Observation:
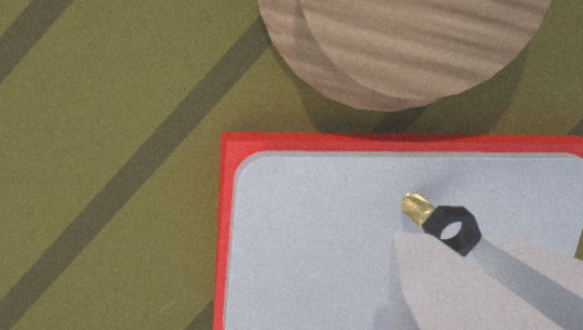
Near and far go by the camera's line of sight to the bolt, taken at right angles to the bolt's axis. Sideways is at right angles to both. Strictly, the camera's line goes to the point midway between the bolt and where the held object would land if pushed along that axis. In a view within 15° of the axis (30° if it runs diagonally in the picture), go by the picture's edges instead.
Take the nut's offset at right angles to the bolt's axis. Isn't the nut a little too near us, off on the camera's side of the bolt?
Yes
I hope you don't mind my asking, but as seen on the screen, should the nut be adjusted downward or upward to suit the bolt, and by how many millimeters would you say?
Downward, 1 mm
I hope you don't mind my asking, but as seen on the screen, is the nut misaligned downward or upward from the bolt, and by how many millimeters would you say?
Upward, 1 mm
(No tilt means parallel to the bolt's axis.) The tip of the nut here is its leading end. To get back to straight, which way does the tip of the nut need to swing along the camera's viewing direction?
Toward the camera
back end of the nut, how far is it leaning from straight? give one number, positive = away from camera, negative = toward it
-4°
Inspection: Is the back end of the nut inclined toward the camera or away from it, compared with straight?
The back end is inclined 4° toward the camera.
